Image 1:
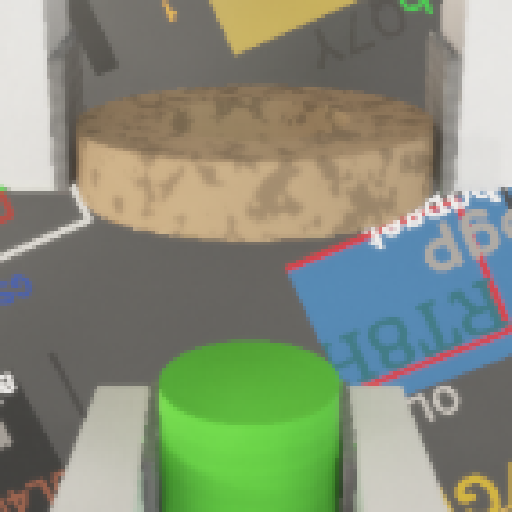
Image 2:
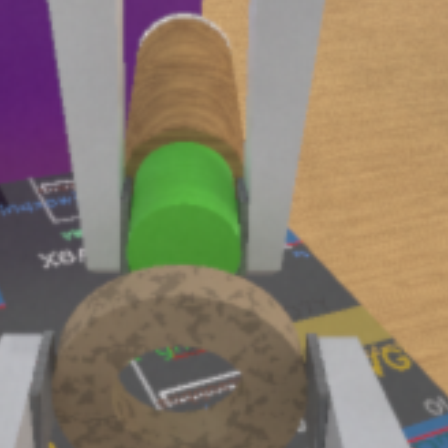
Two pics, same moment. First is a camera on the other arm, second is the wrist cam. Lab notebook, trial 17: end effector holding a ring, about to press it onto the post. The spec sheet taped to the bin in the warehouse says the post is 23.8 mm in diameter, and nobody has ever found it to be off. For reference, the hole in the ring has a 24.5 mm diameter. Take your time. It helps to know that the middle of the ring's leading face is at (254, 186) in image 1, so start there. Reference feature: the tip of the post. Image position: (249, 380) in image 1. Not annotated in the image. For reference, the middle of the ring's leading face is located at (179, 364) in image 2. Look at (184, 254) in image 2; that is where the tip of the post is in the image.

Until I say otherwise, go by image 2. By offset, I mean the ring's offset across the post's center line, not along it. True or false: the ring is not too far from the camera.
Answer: False

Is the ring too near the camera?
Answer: No

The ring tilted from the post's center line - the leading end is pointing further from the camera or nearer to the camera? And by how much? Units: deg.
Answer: nearer, 2.4°

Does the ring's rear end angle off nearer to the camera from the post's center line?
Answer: no
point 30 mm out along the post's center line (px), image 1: (249, 160)
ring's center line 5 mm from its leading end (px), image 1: (254, 150)
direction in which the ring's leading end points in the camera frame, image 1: [0.01, 0.96, 0.28]
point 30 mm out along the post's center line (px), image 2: (183, 343)
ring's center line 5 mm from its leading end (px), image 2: (179, 382)
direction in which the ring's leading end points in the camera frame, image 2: [0.00, -0.49, 0.87]
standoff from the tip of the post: 23.4 mm
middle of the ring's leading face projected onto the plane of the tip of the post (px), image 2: (180, 293)
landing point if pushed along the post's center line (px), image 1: (254, 346)
